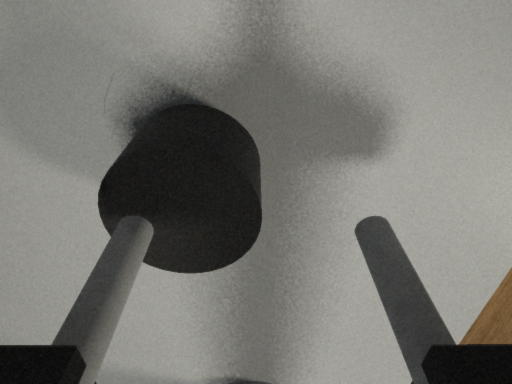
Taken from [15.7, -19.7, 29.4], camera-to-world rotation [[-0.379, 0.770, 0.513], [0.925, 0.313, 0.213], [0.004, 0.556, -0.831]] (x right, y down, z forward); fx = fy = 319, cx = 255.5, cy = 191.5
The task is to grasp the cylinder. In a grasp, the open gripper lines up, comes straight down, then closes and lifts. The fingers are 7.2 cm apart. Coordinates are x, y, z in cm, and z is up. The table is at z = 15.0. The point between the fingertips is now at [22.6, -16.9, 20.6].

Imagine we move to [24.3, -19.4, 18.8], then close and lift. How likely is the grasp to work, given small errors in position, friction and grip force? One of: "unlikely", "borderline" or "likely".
likely
